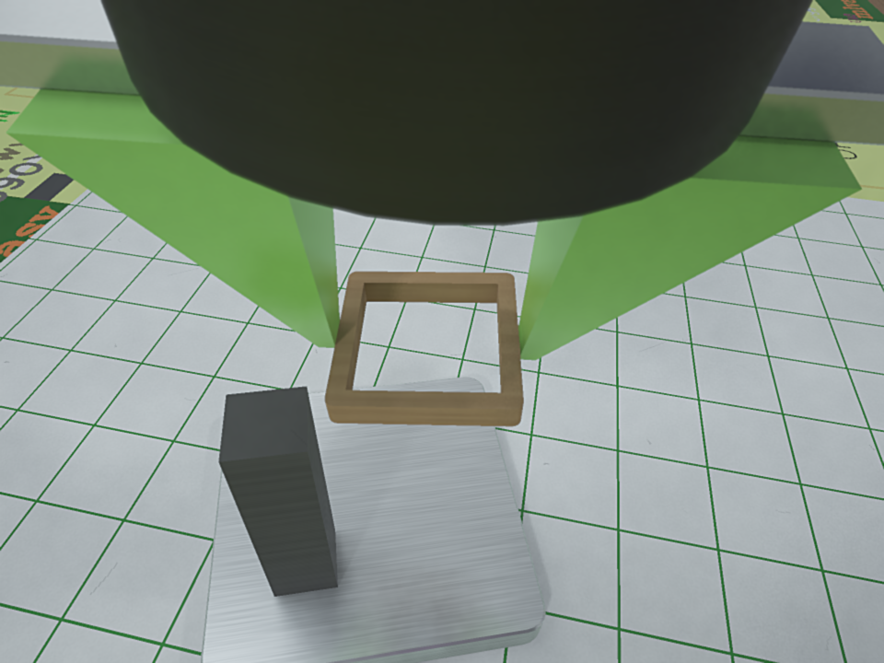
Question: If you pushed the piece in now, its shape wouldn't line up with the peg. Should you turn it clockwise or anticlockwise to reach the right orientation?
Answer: Turn it anticlockwise.
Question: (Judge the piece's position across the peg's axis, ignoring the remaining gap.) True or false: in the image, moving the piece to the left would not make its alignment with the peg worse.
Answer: True
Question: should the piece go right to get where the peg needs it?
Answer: no
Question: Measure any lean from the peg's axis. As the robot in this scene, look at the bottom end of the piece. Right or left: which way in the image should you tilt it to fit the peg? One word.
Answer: left
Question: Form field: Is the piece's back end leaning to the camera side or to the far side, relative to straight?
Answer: The back end leans 2° to the camera side.
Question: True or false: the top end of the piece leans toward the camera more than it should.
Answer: True
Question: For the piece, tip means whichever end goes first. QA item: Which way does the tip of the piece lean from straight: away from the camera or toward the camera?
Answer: The tip leans 2° away from the camera.
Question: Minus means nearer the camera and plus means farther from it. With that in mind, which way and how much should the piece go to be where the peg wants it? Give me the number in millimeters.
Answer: -1.8 mm
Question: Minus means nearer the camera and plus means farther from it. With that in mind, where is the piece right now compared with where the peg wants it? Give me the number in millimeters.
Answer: +1.8 mm
